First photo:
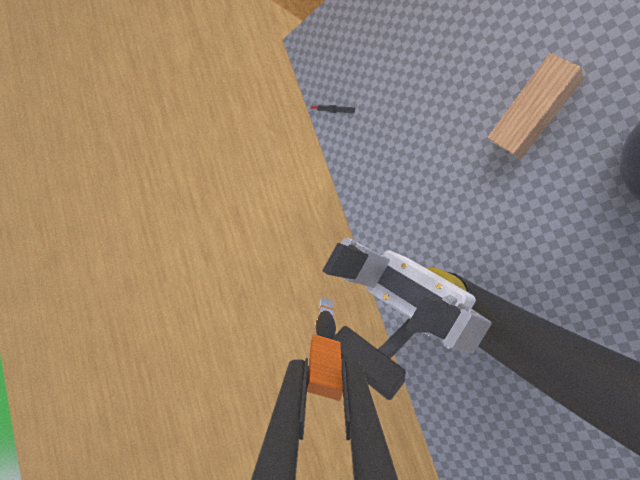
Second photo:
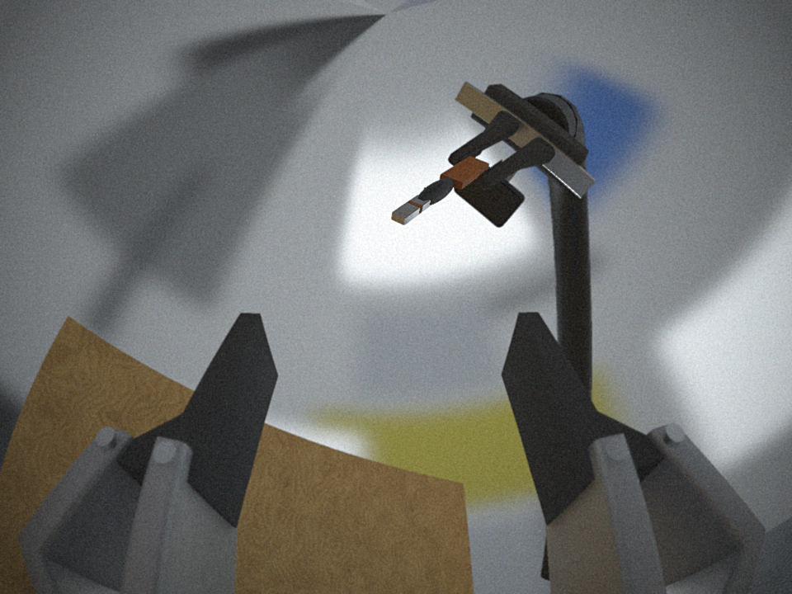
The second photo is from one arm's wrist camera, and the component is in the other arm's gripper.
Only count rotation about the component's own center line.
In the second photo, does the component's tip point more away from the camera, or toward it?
Toward
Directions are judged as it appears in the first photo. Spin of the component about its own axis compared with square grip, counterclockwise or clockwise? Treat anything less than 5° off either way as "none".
Clockwise
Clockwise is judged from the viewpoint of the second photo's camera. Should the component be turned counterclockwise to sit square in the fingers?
No
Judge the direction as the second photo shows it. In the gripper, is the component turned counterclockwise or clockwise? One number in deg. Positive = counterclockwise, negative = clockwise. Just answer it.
17.5
